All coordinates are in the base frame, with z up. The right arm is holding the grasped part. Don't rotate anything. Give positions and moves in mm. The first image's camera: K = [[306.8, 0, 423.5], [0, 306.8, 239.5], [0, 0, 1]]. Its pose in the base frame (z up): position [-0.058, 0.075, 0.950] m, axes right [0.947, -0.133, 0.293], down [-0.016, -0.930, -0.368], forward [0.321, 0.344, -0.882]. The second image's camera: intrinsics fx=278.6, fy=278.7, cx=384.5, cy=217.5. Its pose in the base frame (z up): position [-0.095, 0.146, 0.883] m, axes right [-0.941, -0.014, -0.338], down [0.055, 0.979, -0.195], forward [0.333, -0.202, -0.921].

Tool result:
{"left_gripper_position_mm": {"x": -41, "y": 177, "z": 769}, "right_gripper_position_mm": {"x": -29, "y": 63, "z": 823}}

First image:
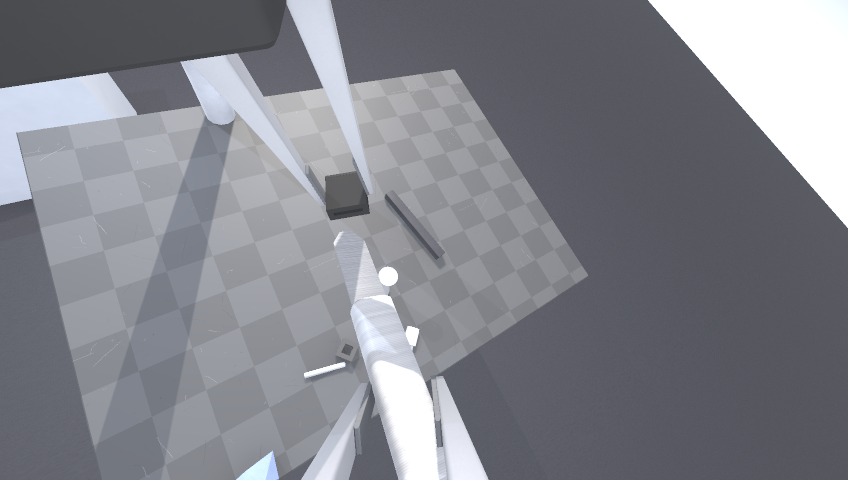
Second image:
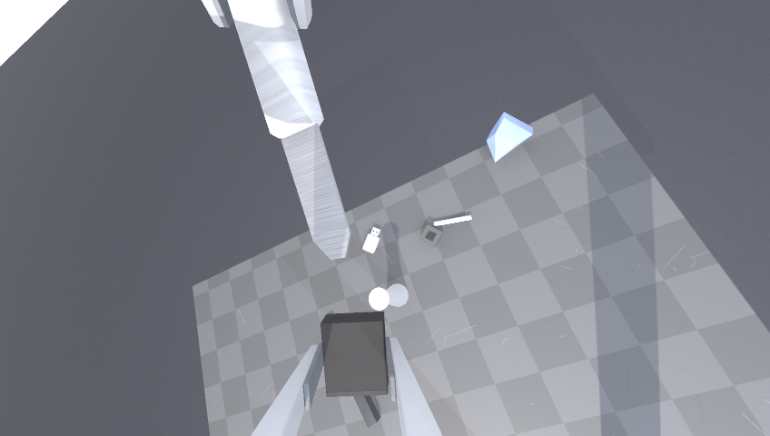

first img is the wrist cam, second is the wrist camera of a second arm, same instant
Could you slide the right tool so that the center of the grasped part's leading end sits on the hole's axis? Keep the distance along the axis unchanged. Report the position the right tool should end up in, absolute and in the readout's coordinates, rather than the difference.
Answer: {"x": -25, "y": 59, "z": 808}
